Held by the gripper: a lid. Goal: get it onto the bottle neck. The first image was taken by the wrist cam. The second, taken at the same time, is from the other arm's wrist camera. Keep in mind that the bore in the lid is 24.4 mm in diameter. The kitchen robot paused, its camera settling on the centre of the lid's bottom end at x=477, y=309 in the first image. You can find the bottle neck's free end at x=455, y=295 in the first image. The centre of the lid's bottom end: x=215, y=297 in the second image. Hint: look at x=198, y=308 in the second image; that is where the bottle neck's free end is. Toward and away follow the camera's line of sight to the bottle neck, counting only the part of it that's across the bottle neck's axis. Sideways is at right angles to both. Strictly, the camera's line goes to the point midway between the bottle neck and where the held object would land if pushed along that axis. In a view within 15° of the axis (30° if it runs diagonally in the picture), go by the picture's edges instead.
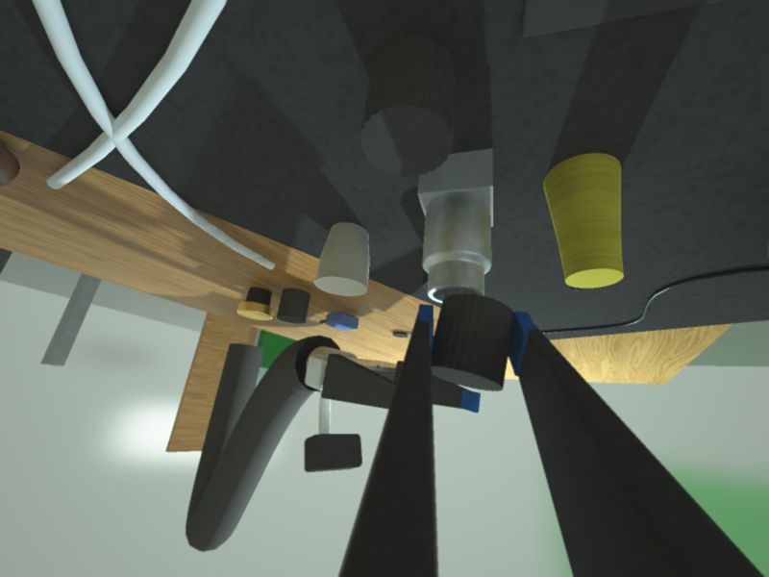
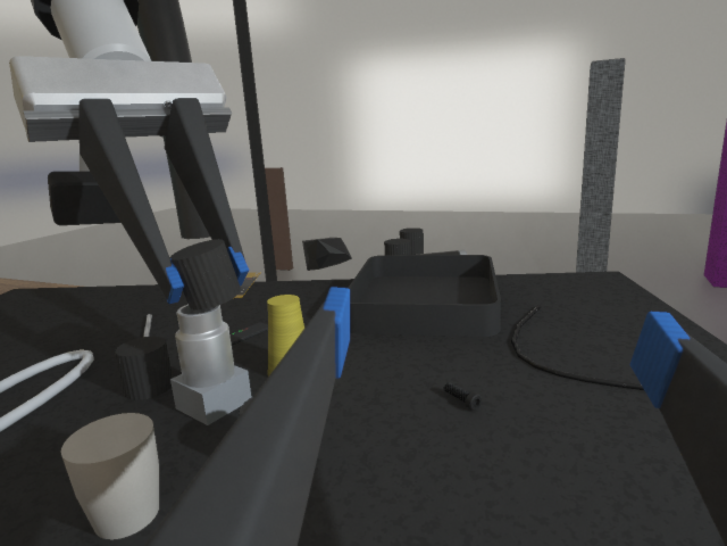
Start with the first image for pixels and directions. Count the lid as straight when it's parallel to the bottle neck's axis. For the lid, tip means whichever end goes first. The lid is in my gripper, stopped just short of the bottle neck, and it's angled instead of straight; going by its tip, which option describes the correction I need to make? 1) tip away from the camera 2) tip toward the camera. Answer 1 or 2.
2

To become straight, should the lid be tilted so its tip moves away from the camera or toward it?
It should be tilted so its tip moves toward the camera.

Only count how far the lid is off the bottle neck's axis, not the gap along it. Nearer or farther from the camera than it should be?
farther

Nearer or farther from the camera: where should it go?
nearer

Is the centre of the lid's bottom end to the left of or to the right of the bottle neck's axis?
Right

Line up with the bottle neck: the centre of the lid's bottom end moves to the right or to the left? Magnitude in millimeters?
8.9 mm left

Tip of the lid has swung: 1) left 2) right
2

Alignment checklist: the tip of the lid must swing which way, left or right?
left

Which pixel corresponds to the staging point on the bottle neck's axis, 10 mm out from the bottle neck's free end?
x=454, y=319

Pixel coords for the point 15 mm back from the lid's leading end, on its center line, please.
x=470, y=343

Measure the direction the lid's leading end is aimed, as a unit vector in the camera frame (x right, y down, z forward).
[0.29, -0.88, 0.37]

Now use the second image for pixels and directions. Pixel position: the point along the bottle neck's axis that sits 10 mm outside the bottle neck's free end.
x=195, y=291

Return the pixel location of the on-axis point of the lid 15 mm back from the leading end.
x=206, y=273

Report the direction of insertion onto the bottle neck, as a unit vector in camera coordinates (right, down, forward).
[0.06, 0.96, 0.28]

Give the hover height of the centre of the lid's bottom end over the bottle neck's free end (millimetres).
4.3

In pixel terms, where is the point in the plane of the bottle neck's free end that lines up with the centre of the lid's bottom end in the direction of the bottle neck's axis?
x=216, y=304

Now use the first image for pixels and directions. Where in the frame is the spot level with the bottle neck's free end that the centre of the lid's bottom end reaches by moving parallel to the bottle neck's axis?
x=477, y=299

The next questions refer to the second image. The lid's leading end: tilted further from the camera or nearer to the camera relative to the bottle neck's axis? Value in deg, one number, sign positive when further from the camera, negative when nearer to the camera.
1
